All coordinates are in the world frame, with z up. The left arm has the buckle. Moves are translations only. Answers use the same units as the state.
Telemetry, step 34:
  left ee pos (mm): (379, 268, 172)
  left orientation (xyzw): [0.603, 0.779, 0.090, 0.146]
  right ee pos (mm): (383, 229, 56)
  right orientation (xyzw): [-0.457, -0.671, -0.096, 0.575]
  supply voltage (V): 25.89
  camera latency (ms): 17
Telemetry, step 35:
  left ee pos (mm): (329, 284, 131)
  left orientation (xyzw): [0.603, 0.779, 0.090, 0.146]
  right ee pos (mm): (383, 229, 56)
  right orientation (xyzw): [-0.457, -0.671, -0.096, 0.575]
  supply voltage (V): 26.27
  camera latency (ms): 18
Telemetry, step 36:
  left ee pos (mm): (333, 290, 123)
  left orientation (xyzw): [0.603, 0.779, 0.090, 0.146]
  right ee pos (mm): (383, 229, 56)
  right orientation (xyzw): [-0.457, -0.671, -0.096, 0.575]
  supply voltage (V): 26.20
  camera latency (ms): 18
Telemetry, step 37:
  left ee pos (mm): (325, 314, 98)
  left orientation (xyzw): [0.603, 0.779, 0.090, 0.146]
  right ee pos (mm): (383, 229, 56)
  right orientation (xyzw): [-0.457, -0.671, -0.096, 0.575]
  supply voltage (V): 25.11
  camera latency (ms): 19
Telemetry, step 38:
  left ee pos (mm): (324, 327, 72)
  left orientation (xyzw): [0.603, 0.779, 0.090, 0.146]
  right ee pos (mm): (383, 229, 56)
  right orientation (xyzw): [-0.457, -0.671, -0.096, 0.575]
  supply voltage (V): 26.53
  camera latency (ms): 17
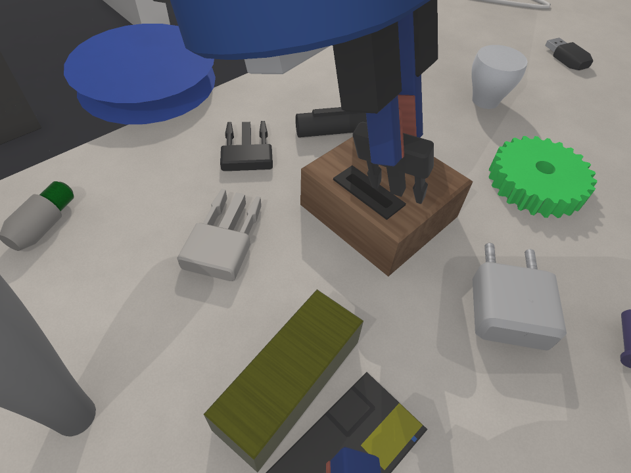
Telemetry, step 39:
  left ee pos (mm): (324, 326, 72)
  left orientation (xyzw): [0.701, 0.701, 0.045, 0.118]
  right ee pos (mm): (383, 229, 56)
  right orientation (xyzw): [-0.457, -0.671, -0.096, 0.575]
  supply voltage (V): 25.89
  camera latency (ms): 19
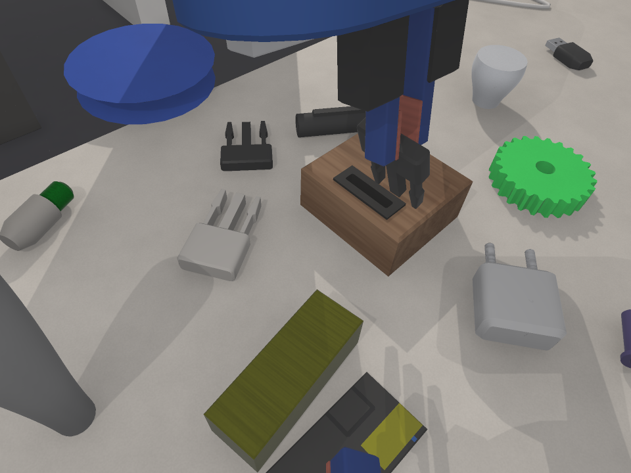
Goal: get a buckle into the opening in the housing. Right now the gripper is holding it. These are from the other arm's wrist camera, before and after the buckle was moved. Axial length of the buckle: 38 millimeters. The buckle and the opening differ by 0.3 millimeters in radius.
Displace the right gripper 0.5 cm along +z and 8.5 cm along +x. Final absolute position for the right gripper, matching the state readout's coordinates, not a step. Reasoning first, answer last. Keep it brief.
Now at (383, 229, 56)
Move by (85, 0, 5)
x: 383 + 85 = 468
y: 229 + 0 = 229
z: 56 + 5 = 61
So: (468, 229, 61)
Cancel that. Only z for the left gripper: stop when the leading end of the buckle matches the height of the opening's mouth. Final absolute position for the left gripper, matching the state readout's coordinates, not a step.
(324, 326, 59)
